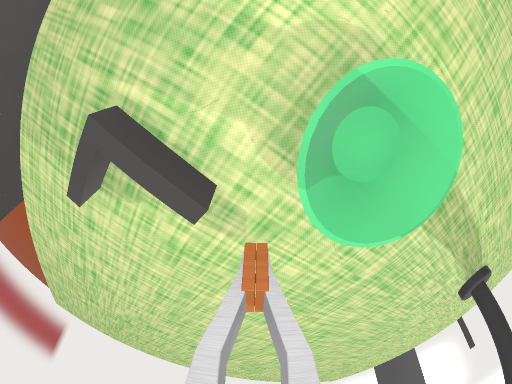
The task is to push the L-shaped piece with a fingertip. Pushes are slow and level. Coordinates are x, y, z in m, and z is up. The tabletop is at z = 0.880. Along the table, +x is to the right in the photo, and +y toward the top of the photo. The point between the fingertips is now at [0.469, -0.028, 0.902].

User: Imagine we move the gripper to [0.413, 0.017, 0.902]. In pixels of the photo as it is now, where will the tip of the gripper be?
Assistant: [163, 199]

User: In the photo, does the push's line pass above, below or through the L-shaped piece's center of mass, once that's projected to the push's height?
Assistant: Through it

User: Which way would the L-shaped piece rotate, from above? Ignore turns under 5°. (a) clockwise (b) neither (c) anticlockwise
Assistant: b
